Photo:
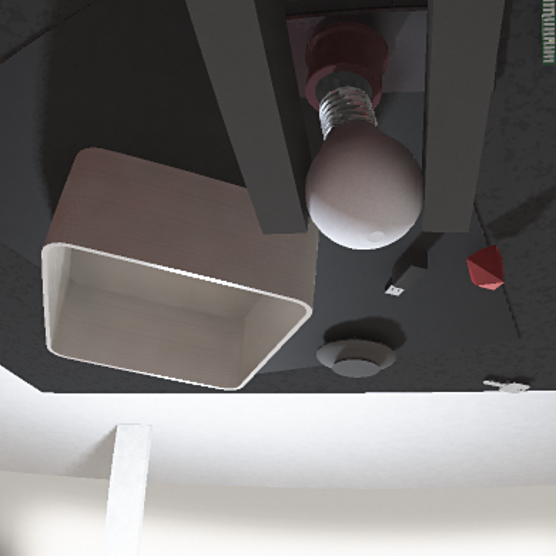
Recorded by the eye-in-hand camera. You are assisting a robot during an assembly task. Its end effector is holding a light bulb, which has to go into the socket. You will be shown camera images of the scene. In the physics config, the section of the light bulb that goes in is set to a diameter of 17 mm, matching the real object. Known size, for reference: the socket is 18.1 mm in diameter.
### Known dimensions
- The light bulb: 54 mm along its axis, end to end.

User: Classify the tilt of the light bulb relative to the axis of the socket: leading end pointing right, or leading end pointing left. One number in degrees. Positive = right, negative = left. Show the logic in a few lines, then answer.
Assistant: Leading end at (344, 105)
50 mm back along its center line: (373, 225)
If it were straight, that would be at (333, 230)
The difference has a component of 39.1 px right
At about 3.73 px/mm, that's 39.1 / 3.73 = 10.5 mm
Its rear end leans asin(10.5 / 50) = 12° that way, so its leading end points left
Final answer: -12
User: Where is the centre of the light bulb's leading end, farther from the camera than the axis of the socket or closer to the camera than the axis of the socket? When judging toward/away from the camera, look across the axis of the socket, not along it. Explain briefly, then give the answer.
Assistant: Leading end at (344, 105), socket at (343, 92)
Gap along the axis ≈ 1.8 mm
Pushed straight in, it lands at (344, 101)
Its miss has a component of 8.5 px farther from the camera
Scale that way ≈ 2.28 px/mm
Offset = 8.5 / 2.28 = 3.7 mm
Final answer: Farther
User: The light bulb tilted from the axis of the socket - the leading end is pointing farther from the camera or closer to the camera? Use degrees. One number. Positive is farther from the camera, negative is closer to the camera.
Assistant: 2
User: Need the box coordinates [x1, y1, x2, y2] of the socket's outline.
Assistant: [314, 71, 372, 113]
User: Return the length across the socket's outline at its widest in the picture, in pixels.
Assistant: 57 px
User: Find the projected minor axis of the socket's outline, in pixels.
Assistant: 41 px
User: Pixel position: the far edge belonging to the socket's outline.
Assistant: (341, 112)
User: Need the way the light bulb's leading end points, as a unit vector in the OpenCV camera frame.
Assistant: [-0.21, -0.90, 0.38]
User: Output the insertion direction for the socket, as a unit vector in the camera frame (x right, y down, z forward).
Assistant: [0.00, -0.93, 0.38]
